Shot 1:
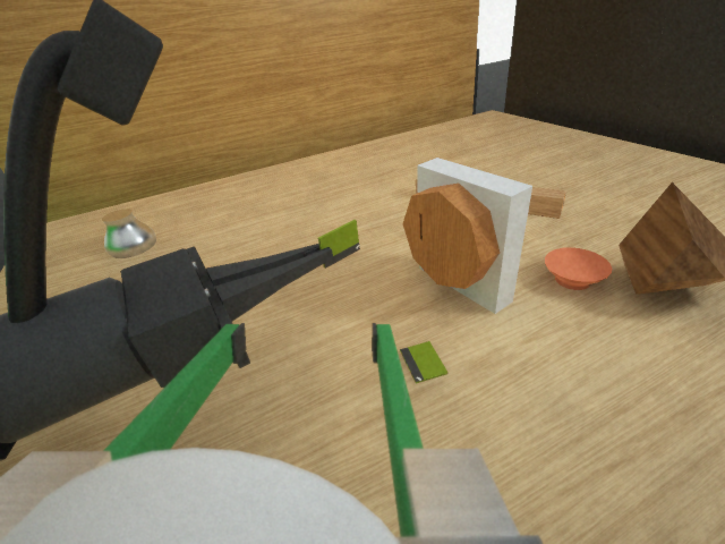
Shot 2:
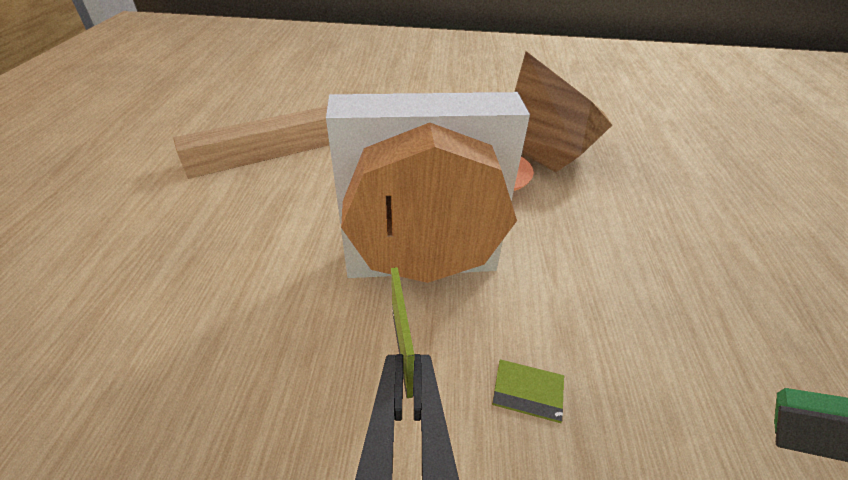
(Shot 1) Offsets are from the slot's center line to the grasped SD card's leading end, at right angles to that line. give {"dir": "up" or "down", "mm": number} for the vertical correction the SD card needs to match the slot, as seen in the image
{"dir": "down", "mm": 15}
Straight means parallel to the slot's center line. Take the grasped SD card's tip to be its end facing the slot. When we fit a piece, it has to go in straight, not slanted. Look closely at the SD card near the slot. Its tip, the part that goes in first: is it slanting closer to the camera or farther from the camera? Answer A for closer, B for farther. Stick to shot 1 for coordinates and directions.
B
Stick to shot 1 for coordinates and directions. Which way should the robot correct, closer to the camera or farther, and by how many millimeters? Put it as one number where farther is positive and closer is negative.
+11 mm
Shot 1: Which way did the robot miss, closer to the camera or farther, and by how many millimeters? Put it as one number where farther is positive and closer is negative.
-11 mm
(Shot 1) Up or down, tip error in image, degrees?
Up 3°
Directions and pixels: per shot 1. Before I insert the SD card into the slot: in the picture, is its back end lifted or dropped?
Dropped
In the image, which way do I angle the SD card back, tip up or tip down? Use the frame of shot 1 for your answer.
Tip down
